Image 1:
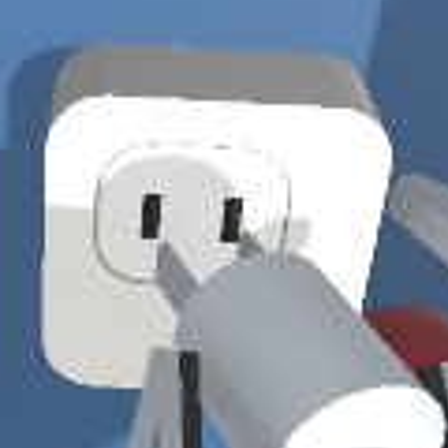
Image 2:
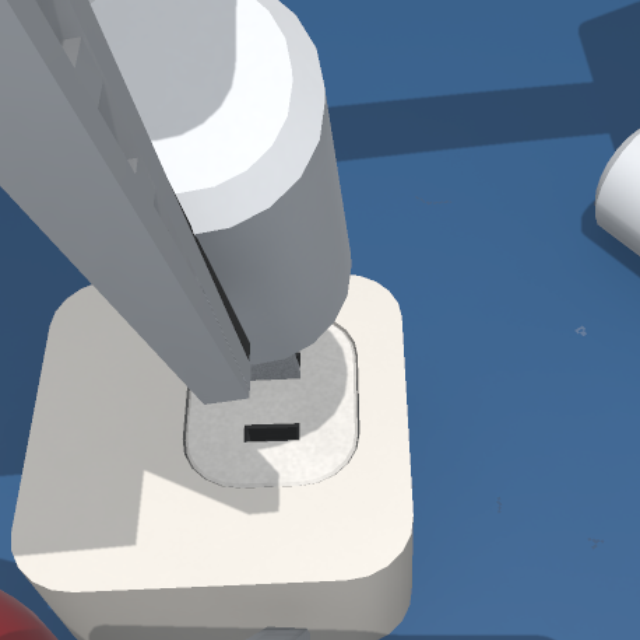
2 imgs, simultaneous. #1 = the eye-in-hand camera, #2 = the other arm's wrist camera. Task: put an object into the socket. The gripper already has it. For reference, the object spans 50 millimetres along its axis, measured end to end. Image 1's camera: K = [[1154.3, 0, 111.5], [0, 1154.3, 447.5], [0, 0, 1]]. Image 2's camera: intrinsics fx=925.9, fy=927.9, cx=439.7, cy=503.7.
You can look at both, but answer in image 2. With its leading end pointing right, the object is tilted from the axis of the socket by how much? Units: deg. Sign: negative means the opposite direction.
5
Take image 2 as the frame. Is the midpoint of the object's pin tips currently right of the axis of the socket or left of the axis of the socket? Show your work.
Leading end at [274, 327], socket at [272, 395]
Gap along the axis ≈ 15.3 mm
Pushed straight in, it lands at [287, 398]
Its miss has a component of 13.5 px right
Scale that way ≈ 7.08 px/mm
Offset = 13.5 / 7.08 = 1.9 mm
=> right
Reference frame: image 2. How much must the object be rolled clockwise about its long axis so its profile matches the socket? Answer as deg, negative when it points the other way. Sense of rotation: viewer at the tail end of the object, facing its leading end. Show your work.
Across its leading end, its midline runs from [249, 328] to [299, 326]
Matched to the socket, that would run from [249, 328] to [299, 326]
So it's rolled about 0°
=> 0
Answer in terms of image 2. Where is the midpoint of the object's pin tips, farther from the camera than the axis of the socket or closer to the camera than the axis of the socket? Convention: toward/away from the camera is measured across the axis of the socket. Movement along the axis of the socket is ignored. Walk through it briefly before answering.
Image 2: leading end at [274, 327], socket at [272, 395]
Image 1: leading end at [201, 254], socket at [191, 218]
Let g be the gap along the axis, d the offset away from image 2's camera, and s the offset to the right in image 2
s ≈ 1.9 mm
In image 2 it looks 8.5 mm out along the axis: 0.61 g + 0.8 d - 0.01 s = 8.5
In image 1 it looks 1.0 mm across the axis (right is positive): -1.0 d = 1.0
Solving: g = 15.3 mm, d = -1.0 mm
=> closer
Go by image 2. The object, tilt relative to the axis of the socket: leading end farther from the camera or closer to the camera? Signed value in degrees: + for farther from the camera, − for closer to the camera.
19
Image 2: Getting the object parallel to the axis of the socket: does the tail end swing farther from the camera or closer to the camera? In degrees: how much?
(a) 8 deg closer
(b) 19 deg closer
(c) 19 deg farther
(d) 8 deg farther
c
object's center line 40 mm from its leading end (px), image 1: [325, 421]
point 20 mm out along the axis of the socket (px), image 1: [197, 283]
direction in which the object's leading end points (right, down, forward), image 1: [-0.32, -0.62, 0.71]
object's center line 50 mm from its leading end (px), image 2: [174, 83]
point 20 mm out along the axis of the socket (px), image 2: [253, 298]
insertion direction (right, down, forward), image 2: [-0.04, 0.50, 0.87]
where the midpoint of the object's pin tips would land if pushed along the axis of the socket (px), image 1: [196, 206]
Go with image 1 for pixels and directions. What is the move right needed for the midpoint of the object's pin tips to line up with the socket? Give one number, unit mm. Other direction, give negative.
-1.0
